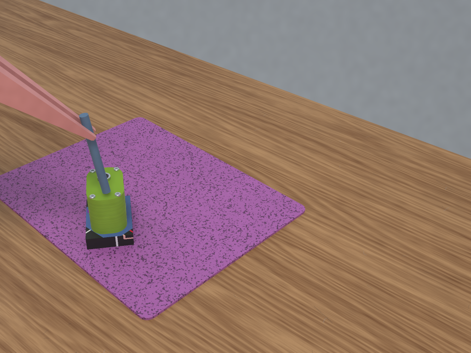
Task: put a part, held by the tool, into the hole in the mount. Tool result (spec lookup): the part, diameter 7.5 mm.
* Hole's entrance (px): (103, 176)
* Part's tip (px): (106, 191)
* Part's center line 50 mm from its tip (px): (92, 143)
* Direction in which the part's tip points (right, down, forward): [0.12, 0.82, 0.57]
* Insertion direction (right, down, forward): [-0.03, 0.82, 0.57]
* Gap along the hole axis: 0.7 mm
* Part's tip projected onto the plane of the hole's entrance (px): (106, 192)
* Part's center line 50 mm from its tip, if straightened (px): (100, 142)
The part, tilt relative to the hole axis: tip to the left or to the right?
Right
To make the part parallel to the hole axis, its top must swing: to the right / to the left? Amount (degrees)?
Right, 8 degrees
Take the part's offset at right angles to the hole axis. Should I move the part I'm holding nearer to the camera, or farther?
I should move it farther.
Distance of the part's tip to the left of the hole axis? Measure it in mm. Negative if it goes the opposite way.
-0.7
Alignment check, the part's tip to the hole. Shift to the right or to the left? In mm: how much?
Left, 0.7 mm
